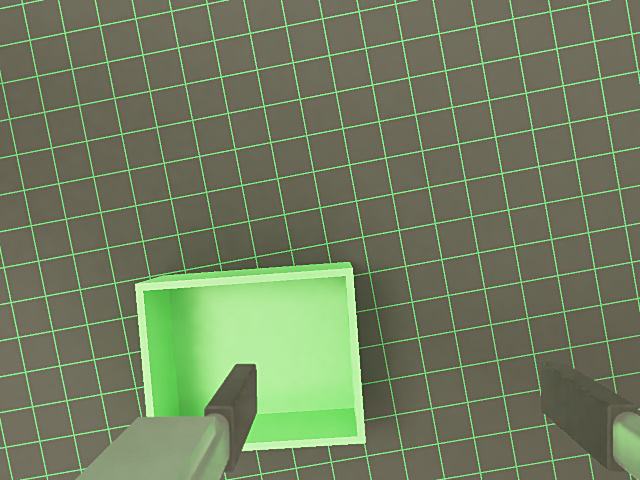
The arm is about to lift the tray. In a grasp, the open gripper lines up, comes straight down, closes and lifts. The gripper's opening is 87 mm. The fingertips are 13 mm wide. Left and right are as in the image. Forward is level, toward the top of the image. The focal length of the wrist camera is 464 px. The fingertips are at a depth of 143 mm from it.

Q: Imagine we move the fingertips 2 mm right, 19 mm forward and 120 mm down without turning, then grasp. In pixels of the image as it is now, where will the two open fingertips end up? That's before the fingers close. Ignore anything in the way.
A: (293, 281) and (448, 280)

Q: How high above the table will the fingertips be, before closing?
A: 28 mm

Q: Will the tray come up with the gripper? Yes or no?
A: No

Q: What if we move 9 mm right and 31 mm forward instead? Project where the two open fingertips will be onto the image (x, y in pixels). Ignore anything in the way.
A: (286, 289) and (572, 286)

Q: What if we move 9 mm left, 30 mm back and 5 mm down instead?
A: (231, 473) and (502, 473)

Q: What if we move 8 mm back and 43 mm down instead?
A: (274, 370) and (491, 368)
